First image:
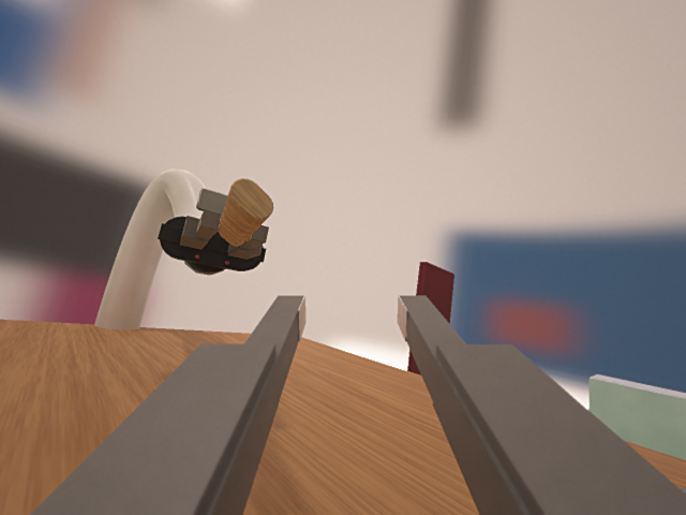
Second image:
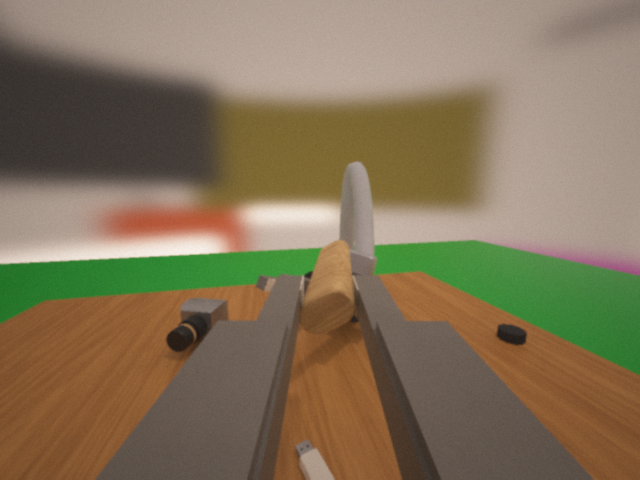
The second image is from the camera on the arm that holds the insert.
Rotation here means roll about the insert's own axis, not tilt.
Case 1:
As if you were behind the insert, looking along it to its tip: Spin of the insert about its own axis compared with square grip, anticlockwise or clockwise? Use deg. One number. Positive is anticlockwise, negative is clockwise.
31
